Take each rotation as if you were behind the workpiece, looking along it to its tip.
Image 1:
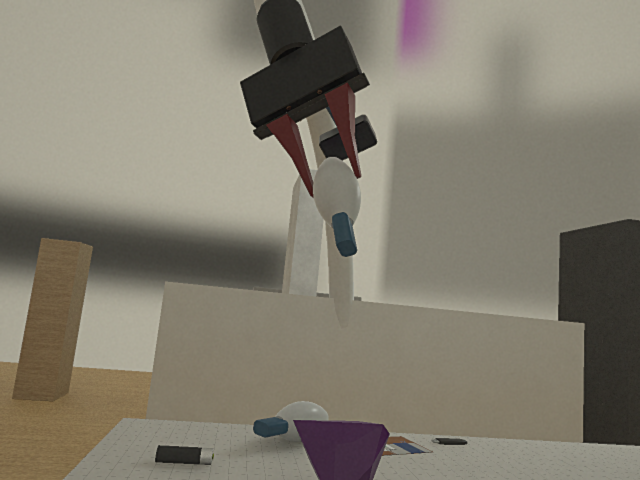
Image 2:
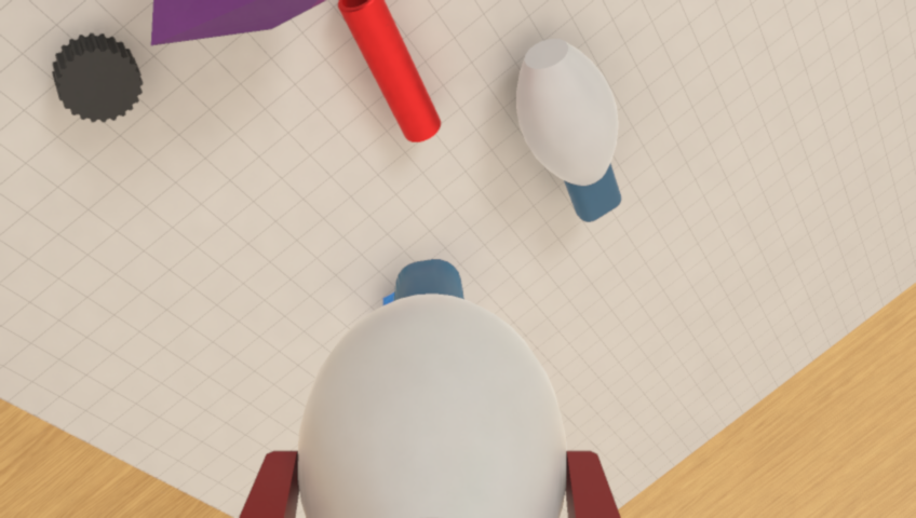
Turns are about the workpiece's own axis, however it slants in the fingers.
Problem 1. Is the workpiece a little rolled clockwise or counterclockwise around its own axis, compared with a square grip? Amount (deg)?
8° counterclockwise
